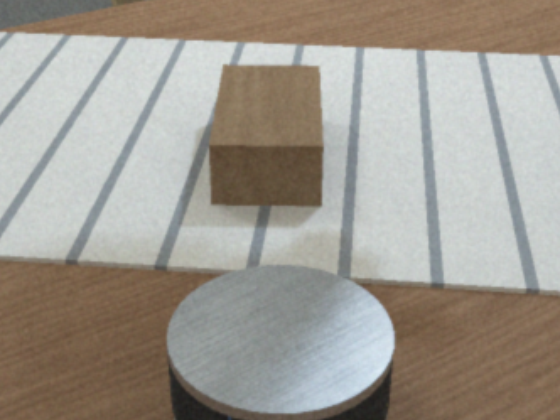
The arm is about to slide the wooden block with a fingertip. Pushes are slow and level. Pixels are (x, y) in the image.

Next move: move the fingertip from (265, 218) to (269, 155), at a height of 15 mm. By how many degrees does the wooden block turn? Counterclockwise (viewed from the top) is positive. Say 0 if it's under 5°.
0
